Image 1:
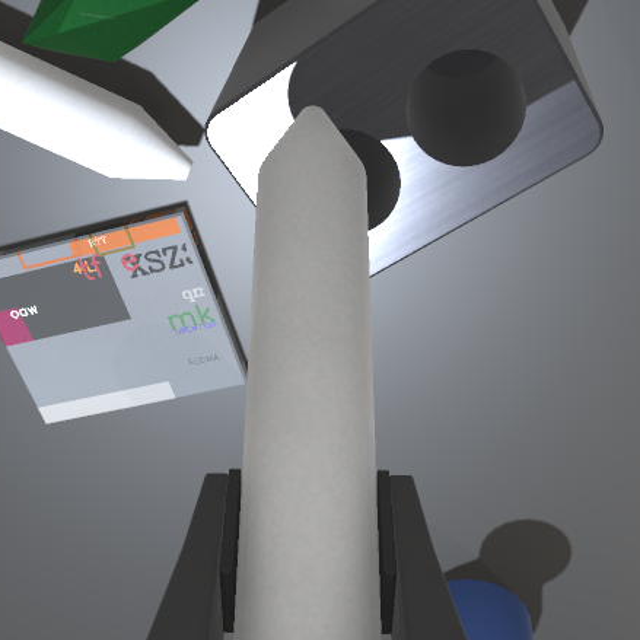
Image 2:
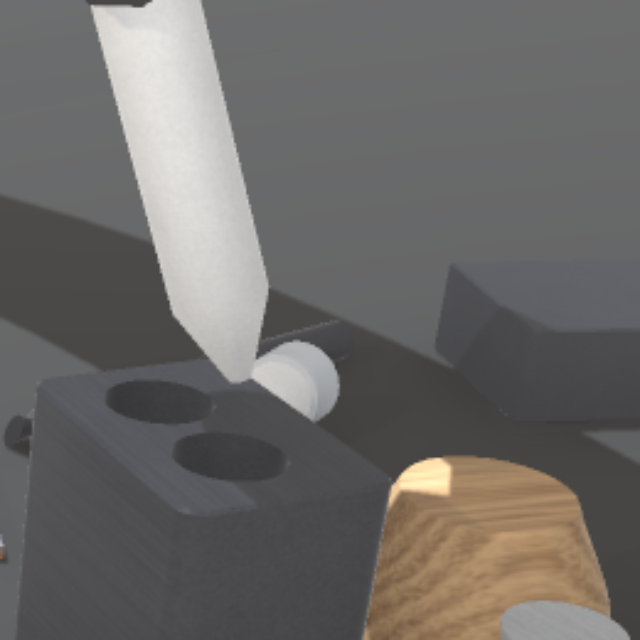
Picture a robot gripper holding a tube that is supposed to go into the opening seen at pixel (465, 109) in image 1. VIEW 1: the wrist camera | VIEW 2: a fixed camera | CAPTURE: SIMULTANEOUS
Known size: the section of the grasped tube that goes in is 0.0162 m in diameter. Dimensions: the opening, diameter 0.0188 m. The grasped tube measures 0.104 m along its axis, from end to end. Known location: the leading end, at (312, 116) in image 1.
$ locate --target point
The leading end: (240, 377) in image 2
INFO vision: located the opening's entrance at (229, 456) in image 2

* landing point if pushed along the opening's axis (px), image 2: (236, 399)
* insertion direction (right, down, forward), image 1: [0.09, -0.58, 0.81]
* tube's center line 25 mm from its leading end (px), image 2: (205, 241)
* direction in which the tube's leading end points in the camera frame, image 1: [0.01, -0.82, 0.57]
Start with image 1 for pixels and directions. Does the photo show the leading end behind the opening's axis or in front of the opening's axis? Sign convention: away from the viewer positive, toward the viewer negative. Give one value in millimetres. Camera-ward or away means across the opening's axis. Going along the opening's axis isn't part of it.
1.3
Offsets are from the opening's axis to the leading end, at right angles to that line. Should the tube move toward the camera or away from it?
toward
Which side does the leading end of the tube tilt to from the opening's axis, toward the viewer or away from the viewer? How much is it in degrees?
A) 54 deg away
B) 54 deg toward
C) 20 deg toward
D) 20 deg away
C
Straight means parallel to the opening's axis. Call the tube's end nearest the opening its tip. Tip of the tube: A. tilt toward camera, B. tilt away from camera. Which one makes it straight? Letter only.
B
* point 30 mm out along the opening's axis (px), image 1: (472, 184)
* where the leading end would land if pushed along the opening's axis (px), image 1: (315, 107)
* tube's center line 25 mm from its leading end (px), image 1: (311, 230)
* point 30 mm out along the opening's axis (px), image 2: (254, 277)
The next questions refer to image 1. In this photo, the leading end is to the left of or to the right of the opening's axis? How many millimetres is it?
23.9 mm left
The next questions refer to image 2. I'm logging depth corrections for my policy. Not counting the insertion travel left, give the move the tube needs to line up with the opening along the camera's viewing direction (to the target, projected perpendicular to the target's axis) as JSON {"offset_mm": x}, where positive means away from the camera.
{"offset_mm": -24.0}
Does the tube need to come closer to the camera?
Yes.
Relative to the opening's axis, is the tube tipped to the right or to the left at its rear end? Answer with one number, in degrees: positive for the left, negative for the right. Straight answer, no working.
20
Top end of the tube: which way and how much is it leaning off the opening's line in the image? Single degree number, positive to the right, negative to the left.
-20°
